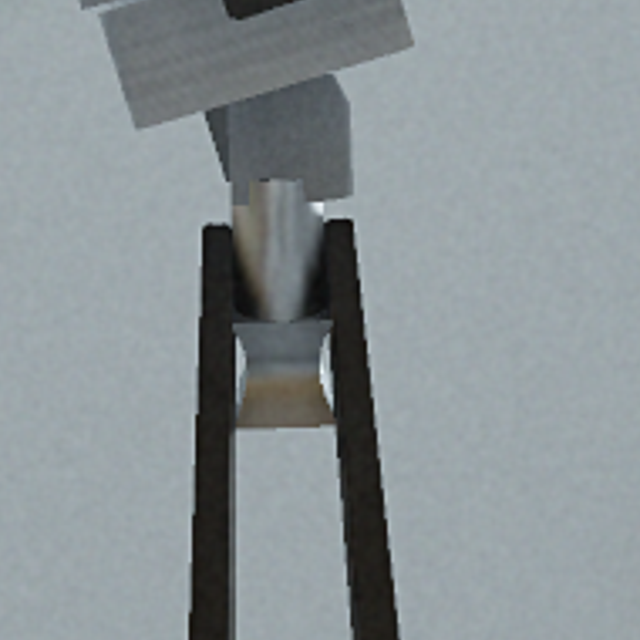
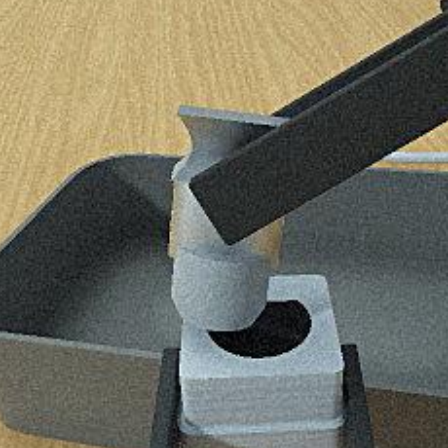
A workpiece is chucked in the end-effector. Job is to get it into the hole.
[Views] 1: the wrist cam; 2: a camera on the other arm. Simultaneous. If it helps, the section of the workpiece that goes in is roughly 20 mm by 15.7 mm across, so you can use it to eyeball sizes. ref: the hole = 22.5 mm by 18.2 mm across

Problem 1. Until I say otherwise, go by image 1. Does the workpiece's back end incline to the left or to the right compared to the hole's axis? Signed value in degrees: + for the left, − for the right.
15

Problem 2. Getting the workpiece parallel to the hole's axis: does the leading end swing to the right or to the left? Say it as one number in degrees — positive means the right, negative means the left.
-15

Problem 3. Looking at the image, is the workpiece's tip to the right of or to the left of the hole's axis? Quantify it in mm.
0 mm

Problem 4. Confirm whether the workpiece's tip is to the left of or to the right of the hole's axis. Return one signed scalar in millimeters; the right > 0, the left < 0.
0

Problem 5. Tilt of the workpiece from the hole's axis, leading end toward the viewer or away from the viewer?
away

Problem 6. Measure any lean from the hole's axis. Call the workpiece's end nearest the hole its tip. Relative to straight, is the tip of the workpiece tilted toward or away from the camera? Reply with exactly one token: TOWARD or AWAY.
AWAY

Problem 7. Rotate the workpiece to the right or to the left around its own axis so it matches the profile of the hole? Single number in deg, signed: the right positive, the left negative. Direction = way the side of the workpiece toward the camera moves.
0

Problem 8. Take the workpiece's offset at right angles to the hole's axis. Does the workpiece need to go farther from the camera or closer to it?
Closer to the camera, by 9 mm.

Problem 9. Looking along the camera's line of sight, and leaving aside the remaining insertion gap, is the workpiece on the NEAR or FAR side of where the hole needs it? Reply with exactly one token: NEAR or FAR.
FAR
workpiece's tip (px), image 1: (272, 76)
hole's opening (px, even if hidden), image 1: (271, 68)
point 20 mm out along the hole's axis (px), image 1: (317, 220)
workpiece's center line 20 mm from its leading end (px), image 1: (278, 230)
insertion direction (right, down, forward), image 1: [-0.29, -0.95, -0.11]
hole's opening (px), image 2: (258, 321)
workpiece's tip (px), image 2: (217, 314)
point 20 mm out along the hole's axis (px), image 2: (257, 244)
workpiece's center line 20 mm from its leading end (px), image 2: (227, 224)
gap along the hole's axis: 2 mm
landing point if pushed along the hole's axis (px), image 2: (217, 322)
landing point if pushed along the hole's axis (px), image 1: (267, 59)
